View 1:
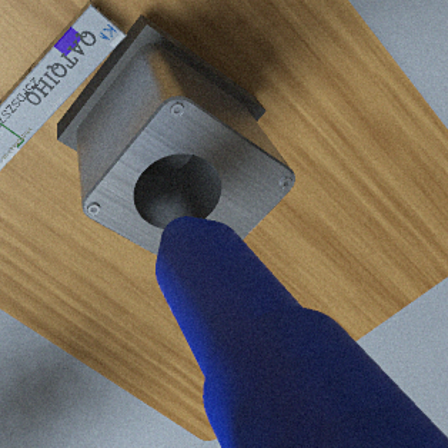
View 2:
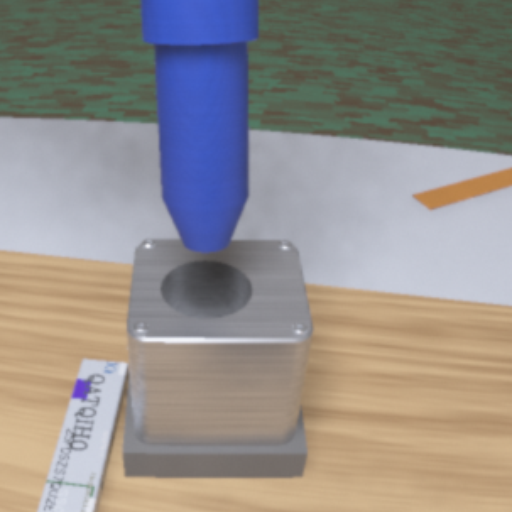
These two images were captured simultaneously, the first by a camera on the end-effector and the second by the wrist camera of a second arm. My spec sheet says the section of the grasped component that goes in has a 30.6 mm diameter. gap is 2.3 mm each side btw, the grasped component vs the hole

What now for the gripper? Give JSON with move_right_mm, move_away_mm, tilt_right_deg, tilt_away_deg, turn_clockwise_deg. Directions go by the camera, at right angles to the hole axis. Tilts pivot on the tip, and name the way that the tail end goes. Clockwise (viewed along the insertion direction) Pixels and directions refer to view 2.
{"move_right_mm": 0.4, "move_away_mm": 4.0, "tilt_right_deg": 3, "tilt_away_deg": -12, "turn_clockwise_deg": 0}
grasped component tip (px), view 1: [183, 238]
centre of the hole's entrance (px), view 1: [177, 192]
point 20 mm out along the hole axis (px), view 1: [189, 223]
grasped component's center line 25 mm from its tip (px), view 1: [207, 274]
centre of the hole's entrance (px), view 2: [206, 288]
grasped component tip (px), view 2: [206, 242]
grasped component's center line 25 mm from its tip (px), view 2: [204, 176]
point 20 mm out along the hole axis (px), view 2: [207, 245]
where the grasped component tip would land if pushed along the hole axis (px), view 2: [205, 294]
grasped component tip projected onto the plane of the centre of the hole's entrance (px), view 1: [170, 199]
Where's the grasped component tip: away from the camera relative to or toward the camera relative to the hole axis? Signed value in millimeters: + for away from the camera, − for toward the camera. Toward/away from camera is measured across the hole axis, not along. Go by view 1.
2
